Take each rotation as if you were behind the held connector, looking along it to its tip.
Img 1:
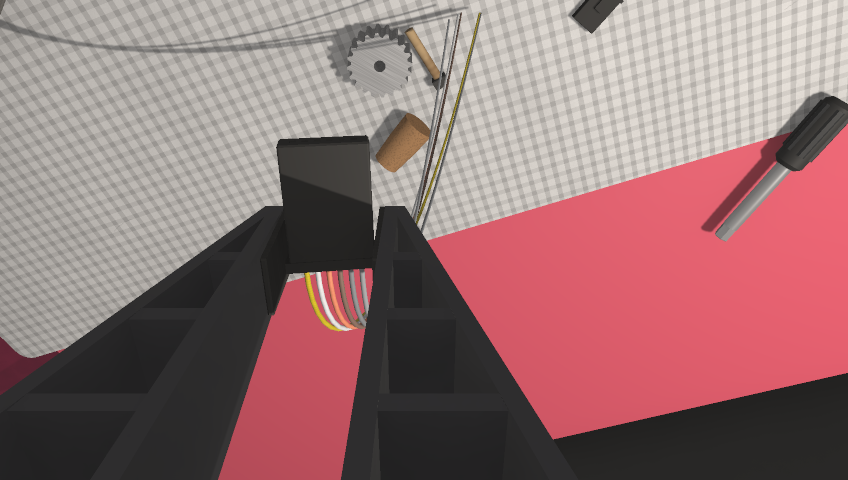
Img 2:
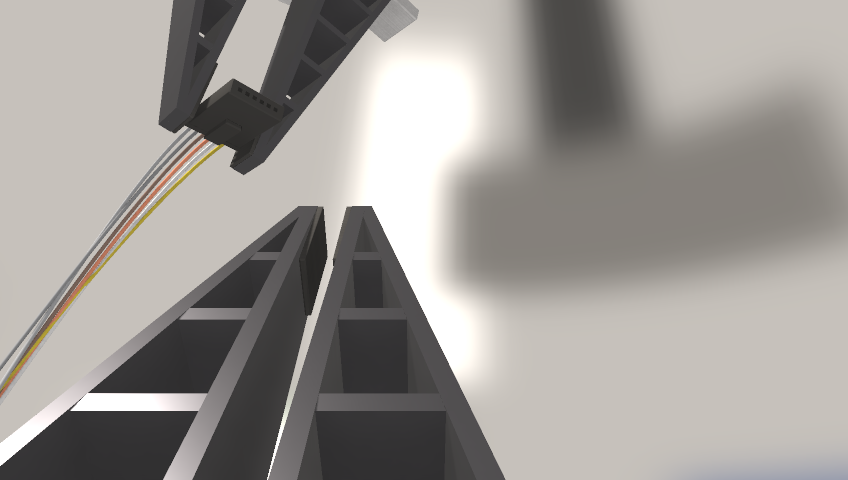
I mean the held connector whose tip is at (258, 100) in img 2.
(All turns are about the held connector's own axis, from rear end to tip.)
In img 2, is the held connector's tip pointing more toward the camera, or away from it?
Toward

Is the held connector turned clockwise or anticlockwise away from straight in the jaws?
Clockwise
